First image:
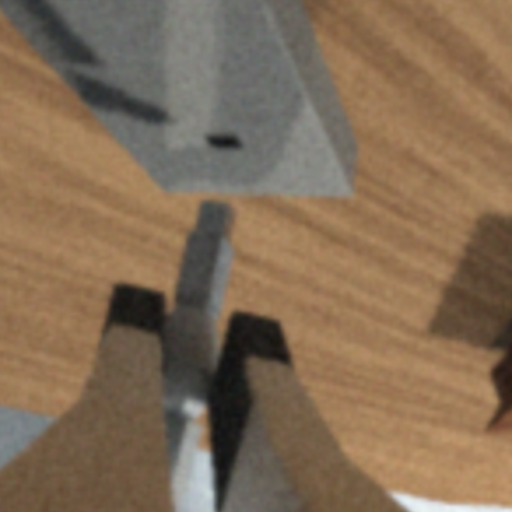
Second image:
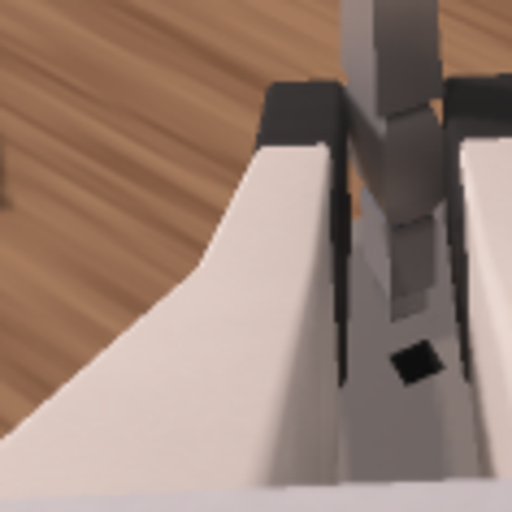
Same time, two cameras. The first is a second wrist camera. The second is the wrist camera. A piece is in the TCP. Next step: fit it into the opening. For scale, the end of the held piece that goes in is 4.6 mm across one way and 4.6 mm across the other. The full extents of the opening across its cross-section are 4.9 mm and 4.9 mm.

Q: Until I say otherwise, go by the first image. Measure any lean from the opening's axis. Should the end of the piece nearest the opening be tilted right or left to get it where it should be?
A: left
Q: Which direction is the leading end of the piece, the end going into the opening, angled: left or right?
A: right
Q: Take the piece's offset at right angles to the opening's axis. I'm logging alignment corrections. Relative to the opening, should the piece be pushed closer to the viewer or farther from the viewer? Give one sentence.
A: It should be pushed closer to the viewer.
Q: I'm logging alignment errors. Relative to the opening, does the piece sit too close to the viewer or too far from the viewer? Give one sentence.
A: It sits too far from the viewer.
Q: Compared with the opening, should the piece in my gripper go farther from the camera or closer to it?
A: It should go closer to the camera.
